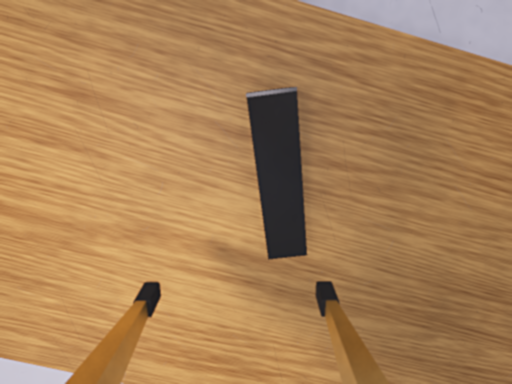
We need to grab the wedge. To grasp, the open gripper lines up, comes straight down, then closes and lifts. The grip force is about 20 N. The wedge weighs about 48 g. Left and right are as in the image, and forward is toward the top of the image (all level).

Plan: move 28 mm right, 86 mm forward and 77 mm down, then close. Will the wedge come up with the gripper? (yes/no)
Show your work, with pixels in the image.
Open fingertips: [226, 102] and [346, 101]
Their height above the table: 4 mm
Way in: clear.
The fingers overlap it by 24 mm from their tips.
Width at the pads: 28 mm
Once gripped, the pads press on it head-on.
Weight: about 48 g
Center of mass: [277, 158], 36 mm horizontally from the middle of where it's gripped
The pads can hold that.
Answer: yes

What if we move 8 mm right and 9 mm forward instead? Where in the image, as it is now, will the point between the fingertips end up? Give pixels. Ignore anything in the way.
[253, 272]

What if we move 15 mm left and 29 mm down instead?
[214, 260]

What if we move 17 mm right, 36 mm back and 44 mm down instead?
[268, 299]

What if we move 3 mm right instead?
[243, 289]

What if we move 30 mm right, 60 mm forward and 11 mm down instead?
[300, 164]

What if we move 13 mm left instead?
[212, 288]

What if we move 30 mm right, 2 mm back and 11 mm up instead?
[300, 306]

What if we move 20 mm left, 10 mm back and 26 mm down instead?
[205, 278]
